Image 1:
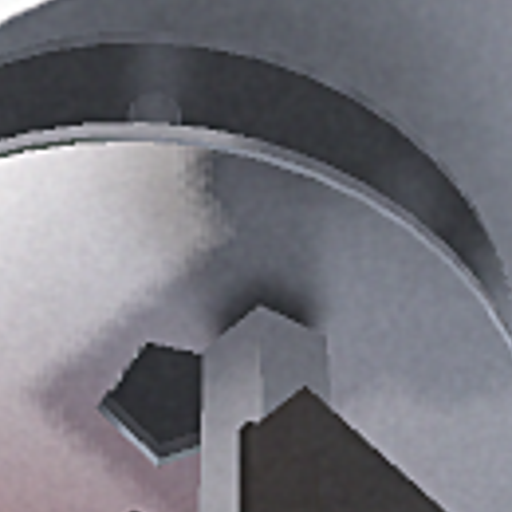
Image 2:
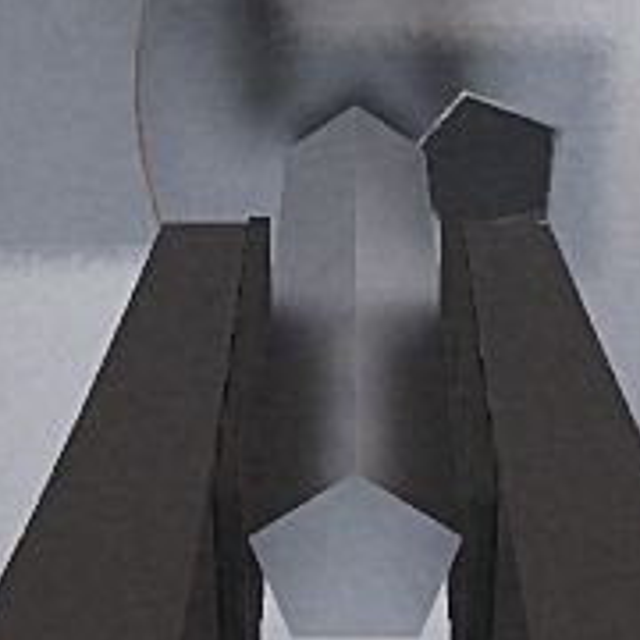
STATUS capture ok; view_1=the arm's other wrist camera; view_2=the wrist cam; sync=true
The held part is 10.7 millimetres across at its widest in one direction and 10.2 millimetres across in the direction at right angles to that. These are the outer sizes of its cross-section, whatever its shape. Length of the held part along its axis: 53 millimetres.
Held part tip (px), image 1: [267, 360]
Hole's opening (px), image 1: [175, 404]
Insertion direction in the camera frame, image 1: [0.00, -0.43, 0.90]
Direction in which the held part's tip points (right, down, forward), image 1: [0.00, -0.43, 0.90]
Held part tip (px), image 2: [355, 172]
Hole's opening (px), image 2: [485, 173]
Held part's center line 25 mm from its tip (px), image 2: [355, 319]
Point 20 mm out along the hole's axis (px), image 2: [504, 282]
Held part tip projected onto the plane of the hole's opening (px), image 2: [355, 160]
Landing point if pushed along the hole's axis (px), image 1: [266, 344]
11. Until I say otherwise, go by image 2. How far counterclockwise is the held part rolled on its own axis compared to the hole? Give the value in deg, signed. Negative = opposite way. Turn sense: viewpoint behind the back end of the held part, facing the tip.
-15
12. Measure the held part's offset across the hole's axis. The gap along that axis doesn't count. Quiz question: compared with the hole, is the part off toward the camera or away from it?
Toward it
